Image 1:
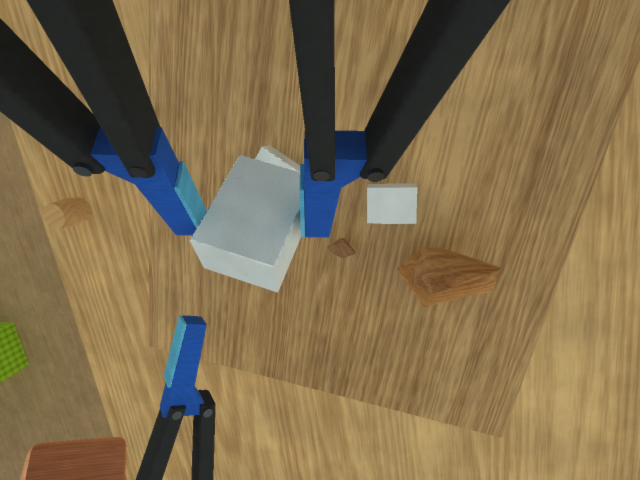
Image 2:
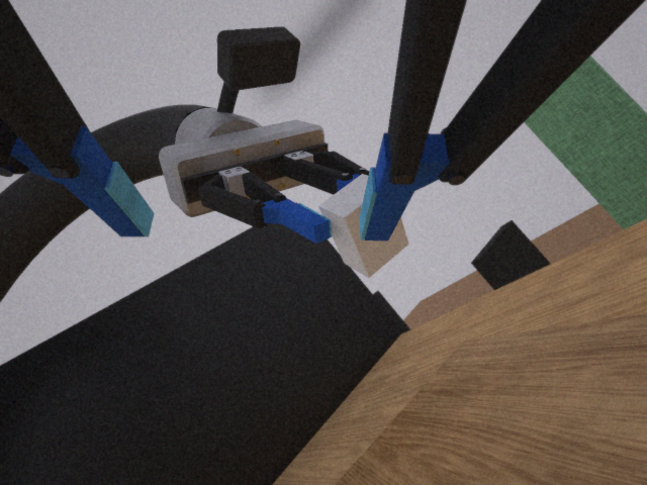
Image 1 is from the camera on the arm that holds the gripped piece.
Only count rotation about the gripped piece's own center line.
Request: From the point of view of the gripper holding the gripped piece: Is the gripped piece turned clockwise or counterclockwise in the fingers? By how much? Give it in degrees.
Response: clockwise, 18.3 degrees
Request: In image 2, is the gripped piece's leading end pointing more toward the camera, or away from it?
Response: toward
